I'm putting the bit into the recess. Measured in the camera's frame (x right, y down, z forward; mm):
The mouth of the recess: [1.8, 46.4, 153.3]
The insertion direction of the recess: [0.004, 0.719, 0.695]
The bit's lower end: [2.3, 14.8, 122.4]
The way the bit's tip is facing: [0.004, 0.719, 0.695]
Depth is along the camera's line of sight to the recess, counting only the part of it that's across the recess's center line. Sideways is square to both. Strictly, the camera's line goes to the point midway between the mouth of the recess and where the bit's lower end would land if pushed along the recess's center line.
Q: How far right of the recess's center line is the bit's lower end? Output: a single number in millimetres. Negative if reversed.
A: 0.7

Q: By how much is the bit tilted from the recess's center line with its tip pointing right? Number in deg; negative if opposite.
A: 0

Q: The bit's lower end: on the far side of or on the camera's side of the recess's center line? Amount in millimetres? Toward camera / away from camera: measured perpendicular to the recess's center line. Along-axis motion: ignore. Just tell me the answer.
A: 0.2 mm to the camera's side
